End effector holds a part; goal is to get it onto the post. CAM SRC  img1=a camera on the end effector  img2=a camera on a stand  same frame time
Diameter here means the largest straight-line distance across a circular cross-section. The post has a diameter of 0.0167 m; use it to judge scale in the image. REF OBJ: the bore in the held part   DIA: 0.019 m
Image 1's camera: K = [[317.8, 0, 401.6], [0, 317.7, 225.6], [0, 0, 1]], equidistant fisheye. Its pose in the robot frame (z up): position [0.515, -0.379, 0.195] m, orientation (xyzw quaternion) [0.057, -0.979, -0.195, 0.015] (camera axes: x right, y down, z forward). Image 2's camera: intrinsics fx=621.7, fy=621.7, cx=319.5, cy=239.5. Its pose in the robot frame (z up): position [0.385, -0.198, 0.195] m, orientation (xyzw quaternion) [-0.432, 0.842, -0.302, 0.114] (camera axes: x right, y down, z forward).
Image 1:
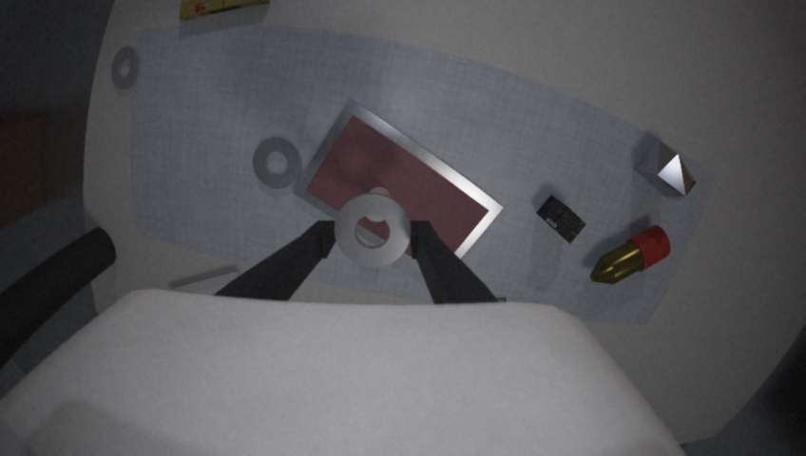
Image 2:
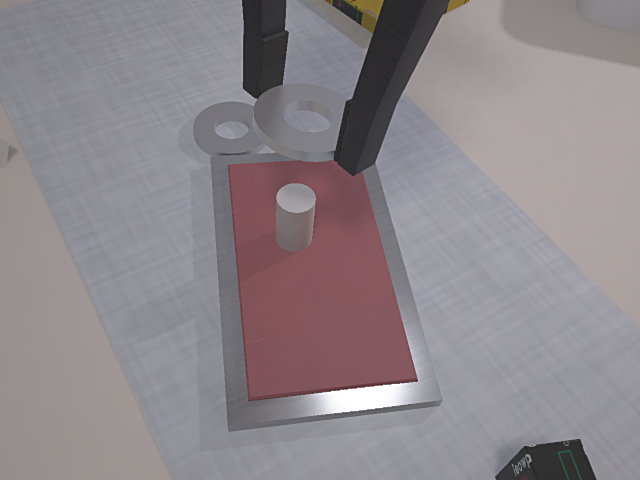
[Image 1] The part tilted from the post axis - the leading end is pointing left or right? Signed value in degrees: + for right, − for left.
1

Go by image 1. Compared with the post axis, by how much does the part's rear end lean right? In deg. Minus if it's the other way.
-1

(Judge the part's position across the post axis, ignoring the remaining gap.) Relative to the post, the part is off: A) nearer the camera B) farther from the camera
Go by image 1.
A

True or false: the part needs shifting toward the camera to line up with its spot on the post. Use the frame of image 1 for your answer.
False

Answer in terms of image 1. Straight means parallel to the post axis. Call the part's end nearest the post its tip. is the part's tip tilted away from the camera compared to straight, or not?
yes

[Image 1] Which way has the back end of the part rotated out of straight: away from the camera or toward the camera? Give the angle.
Toward the camera, 6°

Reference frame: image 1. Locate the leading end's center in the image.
(372,229)

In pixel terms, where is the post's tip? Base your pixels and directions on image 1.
(376,210)

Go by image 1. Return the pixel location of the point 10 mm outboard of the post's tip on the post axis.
(375,215)

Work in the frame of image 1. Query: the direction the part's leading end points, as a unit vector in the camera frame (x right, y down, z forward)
[-0.01, -0.28, 0.96]

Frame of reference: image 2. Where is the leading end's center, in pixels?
(306,125)

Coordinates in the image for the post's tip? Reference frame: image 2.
(296,197)

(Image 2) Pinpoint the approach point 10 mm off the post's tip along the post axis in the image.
(297,181)

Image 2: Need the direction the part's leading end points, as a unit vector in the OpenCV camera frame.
[-0.14, 0.66, 0.74]

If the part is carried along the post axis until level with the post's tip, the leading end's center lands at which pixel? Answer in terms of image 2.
(302,195)

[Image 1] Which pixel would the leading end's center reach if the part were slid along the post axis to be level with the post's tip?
(377,206)
